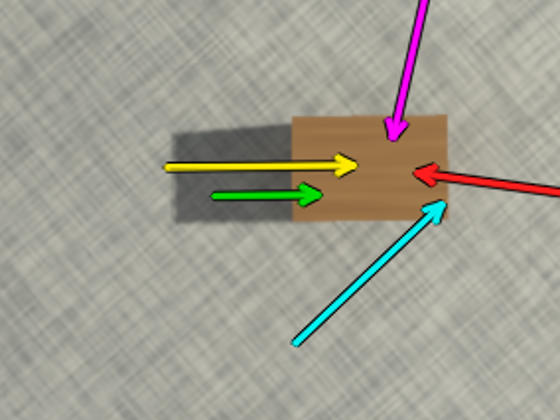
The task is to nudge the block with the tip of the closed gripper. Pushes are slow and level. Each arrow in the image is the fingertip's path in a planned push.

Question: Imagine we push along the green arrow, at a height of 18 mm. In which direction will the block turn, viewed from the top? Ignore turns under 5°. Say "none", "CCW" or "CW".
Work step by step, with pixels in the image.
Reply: The push goes from (214, 196) to (317, 194).
In the image, it goes mostly right.
The center of mass is at (367, 166).
The push's line passes below the center of mass.
Pushing right, below the center of mass, turns it counterclockwise.
Answer: CCW
